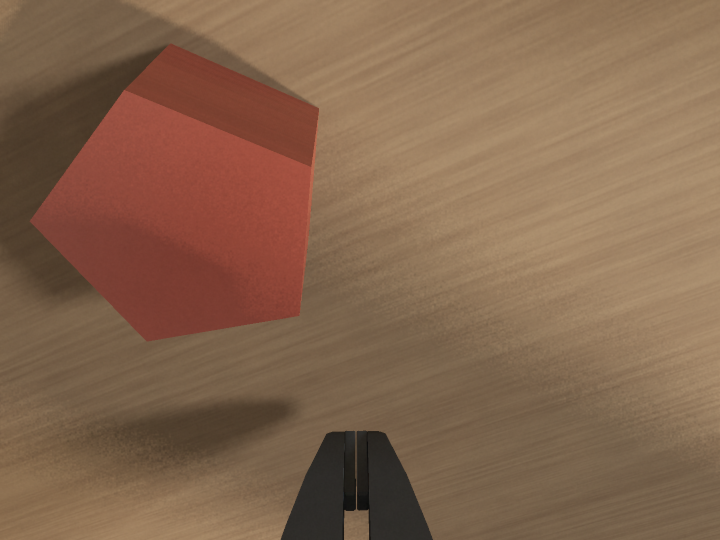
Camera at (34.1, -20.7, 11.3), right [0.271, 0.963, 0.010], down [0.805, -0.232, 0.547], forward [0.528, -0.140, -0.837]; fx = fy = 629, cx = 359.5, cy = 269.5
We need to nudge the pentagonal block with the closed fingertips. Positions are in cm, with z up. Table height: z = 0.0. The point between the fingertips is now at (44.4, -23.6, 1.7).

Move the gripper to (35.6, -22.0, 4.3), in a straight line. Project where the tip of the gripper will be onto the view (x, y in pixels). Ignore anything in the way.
(275, 49)

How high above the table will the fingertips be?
4.3 cm

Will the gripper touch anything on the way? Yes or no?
No

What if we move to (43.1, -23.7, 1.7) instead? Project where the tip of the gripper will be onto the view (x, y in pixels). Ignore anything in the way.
(332, 397)

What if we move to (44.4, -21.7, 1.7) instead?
(440, 421)

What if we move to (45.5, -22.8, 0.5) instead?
(398, 421)

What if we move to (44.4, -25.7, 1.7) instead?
(265, 456)
